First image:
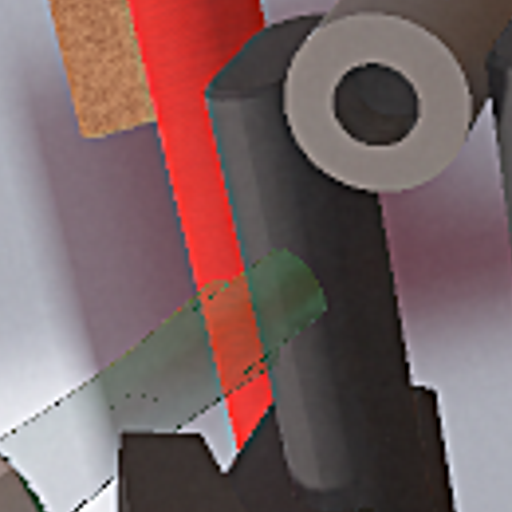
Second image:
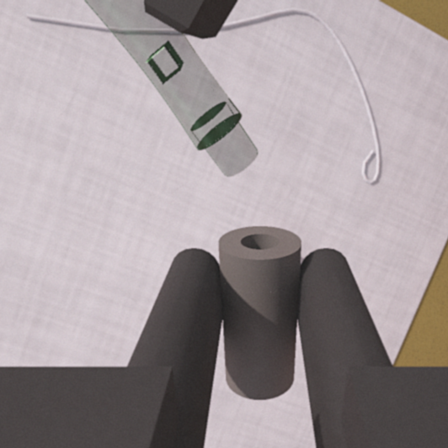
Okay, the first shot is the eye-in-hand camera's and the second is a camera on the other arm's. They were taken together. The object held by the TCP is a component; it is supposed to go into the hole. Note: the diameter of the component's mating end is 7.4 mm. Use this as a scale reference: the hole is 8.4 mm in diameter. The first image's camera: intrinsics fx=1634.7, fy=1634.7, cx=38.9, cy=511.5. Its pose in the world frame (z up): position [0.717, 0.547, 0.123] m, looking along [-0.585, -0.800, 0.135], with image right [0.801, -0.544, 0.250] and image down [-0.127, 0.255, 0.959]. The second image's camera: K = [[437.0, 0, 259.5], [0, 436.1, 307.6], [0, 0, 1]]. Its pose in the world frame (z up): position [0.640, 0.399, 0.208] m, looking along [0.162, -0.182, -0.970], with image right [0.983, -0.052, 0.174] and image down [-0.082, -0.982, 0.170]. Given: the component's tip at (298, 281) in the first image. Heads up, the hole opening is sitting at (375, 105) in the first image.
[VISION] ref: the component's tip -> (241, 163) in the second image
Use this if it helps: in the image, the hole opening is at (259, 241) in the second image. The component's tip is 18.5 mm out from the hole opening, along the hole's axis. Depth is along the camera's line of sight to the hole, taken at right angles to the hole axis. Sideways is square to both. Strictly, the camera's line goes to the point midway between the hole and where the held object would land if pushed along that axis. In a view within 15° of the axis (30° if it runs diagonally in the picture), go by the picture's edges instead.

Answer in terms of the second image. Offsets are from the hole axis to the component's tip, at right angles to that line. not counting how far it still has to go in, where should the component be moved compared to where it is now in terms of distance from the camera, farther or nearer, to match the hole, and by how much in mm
farther, 8.3 mm

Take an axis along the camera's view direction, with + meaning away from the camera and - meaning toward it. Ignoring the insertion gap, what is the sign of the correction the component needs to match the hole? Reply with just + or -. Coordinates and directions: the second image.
+

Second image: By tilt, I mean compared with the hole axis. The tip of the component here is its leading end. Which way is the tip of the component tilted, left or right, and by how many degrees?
Right, 33 degrees
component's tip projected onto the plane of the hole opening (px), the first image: (358, 188)
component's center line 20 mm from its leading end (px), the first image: (129, 408)
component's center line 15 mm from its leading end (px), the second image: (187, 86)

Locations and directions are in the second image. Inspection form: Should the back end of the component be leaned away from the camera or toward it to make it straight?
The back end should be leaned 9° away from the camera.
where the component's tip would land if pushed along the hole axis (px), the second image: (243, 258)
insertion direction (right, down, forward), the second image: [0.00, 0.85, 0.53]
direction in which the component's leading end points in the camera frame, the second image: [0.55, 0.62, 0.56]
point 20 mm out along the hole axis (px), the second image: (259, 144)
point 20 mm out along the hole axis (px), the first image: (309, 204)
